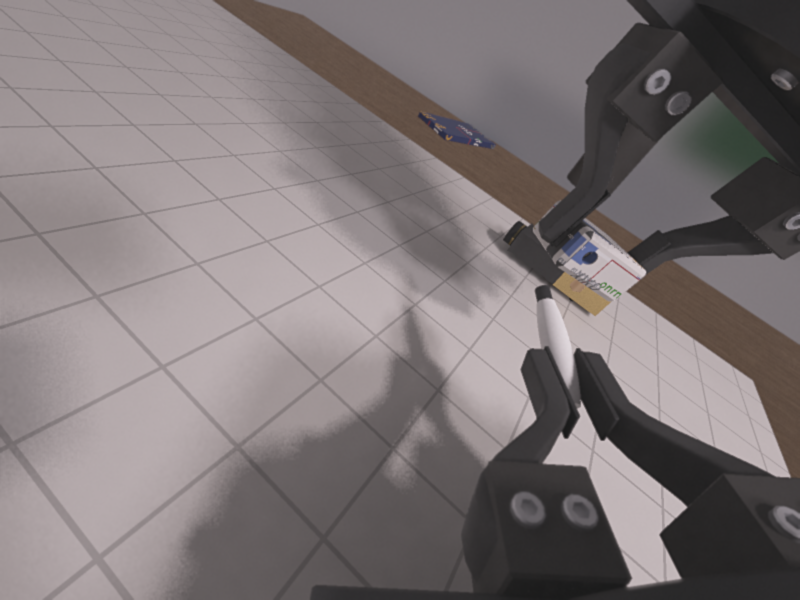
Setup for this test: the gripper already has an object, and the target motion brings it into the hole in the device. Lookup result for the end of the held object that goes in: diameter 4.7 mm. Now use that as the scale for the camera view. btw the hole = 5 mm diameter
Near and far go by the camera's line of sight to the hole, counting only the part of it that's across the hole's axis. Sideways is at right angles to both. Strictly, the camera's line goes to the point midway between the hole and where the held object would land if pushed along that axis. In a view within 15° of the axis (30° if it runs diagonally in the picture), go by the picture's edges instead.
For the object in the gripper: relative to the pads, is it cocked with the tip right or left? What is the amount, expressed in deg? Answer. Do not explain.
0 degrees
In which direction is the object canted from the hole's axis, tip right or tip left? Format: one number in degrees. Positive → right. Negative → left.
14
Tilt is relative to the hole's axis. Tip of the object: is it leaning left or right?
Right.
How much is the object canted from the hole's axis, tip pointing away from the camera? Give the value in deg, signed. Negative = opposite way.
-15
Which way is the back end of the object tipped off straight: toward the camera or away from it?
The back end is tipped away from the camera.
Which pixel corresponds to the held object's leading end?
(542, 289)
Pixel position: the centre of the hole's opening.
(590, 258)
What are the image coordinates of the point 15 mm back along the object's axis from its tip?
(551, 330)
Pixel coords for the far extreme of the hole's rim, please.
(593, 263)
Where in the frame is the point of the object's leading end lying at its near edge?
(538, 285)
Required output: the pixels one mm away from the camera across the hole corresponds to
2.5
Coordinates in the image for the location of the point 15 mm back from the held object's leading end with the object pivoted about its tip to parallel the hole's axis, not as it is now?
(557, 317)
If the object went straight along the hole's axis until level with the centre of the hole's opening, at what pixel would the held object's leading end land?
(535, 277)
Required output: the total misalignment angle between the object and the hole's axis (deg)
20
